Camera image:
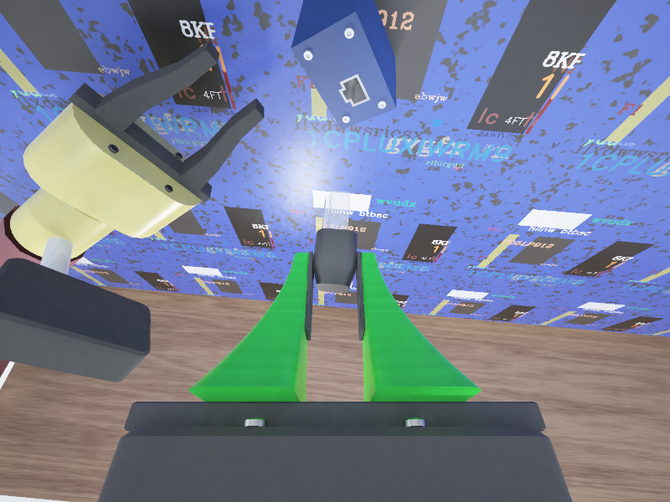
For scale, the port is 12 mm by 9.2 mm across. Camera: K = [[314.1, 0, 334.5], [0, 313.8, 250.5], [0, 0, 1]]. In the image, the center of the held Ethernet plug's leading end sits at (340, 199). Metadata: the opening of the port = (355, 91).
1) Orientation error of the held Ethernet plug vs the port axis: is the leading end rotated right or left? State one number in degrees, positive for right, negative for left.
0.0

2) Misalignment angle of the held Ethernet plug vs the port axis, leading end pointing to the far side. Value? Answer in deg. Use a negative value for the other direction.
-6.7

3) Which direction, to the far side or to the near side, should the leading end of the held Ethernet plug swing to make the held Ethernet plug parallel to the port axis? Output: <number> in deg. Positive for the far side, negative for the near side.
6.7

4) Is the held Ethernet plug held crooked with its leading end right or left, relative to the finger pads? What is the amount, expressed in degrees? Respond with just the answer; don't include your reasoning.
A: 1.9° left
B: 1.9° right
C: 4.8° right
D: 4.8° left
C

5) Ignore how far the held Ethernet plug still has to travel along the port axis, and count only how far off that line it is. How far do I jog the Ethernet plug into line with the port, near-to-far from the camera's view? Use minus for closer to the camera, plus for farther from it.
+4 mm

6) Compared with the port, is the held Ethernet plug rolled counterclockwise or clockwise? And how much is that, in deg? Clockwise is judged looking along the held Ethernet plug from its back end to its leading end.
clockwise, 28.7°

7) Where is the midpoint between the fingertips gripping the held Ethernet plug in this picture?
(335, 258)

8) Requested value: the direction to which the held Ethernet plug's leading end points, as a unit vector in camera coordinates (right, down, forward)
[0.08, -0.93, 0.37]

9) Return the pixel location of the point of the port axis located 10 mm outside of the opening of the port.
(354, 104)

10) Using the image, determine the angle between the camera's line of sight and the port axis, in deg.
34.5°

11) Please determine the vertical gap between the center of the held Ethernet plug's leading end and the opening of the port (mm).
68 mm

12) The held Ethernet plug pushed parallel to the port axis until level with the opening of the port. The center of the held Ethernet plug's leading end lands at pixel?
(351, 82)

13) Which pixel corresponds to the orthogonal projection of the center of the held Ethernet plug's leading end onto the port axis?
(345, 206)
